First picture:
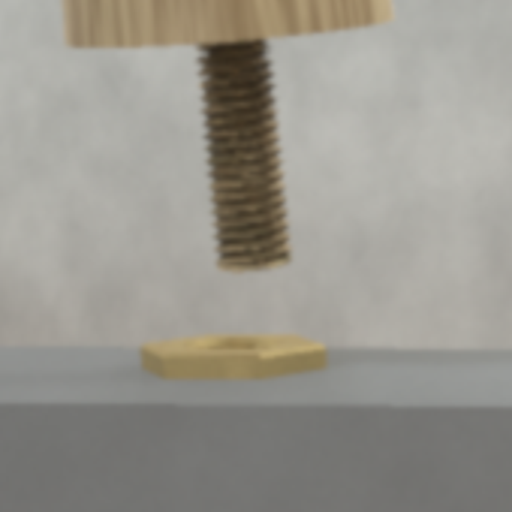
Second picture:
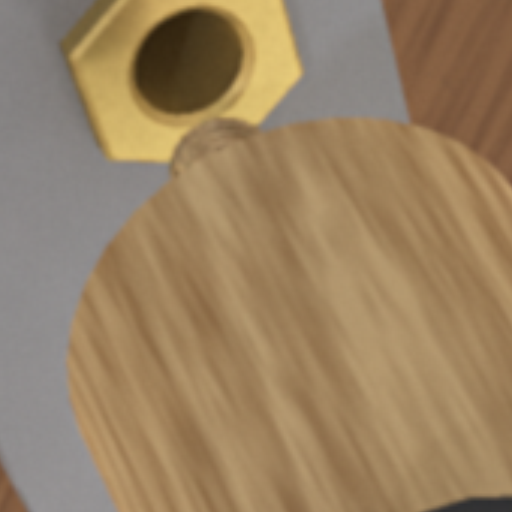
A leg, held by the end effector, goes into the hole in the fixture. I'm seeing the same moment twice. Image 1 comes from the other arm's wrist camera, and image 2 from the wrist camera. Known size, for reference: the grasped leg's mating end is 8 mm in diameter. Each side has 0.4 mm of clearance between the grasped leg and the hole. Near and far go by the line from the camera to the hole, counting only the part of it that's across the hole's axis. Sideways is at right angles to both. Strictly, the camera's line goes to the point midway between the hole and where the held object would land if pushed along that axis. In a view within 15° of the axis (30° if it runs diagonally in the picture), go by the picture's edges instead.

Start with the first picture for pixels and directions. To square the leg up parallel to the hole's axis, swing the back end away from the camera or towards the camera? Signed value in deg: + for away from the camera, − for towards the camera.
5.8
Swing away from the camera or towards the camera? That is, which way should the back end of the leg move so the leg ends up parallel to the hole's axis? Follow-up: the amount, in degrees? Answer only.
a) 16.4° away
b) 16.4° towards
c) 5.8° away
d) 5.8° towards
c
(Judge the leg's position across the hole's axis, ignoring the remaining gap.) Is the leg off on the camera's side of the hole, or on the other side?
the camera's side
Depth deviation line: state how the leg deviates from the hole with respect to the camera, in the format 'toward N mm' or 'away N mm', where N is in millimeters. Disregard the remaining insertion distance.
toward 3 mm
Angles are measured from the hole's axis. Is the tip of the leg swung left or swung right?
It's swung right.
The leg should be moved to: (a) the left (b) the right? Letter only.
a
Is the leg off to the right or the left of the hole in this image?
The right
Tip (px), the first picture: [254, 264]
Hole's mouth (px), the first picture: [233, 343]
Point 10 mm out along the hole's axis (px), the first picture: [232, 247]
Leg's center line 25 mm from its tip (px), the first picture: [230, 19]
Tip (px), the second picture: [219, 162]
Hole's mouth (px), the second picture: [192, 67]
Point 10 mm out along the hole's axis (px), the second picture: [245, 130]
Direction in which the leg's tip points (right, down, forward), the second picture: [-0.37, -0.57, 0.73]
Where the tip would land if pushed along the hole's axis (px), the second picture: [177, 108]
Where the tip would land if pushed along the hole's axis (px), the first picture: [255, 346]
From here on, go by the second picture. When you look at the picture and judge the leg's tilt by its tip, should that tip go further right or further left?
The tip should go further left.
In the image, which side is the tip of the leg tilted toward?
Right
